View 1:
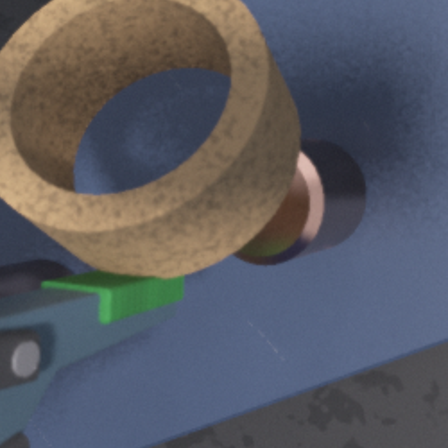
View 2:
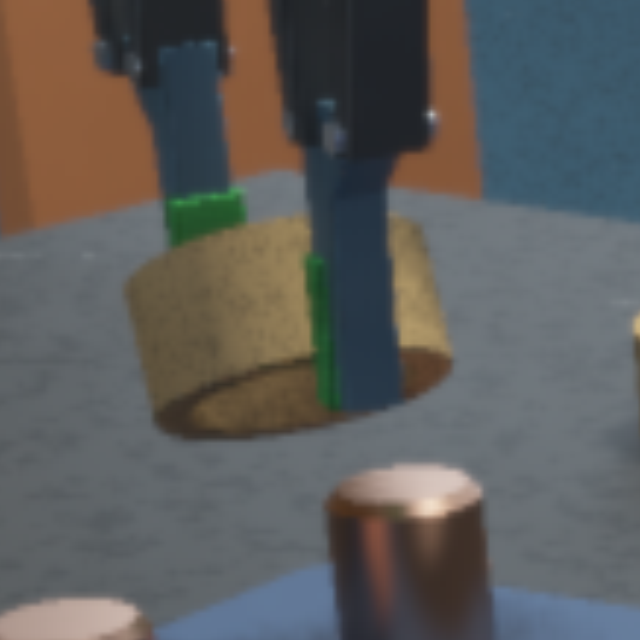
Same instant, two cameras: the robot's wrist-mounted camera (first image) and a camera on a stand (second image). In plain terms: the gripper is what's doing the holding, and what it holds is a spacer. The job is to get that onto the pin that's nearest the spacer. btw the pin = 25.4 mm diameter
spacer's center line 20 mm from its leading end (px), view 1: [124, 95]
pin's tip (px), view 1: [258, 201]
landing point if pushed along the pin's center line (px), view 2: [315, 486]
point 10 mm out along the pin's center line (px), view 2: [395, 423]
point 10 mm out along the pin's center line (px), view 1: [235, 204]
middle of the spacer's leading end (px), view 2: [305, 395]

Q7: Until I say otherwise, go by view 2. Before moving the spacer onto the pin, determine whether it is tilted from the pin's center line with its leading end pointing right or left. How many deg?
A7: right, 7°

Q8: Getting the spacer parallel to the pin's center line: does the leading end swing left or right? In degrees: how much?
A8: left, 7°
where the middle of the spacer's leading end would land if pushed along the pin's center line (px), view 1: [208, 153]

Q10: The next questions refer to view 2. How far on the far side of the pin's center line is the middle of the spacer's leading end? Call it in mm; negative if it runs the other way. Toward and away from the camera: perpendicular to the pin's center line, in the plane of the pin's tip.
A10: 3.7

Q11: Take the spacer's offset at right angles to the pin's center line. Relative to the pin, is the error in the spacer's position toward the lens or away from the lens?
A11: Away from the lens

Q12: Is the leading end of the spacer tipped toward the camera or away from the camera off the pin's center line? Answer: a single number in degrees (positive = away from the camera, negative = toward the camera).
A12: -27

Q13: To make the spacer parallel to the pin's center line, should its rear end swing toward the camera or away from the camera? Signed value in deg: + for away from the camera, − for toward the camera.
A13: -27
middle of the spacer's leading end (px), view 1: [170, 153]
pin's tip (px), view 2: [401, 484]
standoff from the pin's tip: 14.6 mm
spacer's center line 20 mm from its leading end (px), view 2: [276, 272]
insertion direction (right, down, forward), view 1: [0.27, -0.05, 0.96]
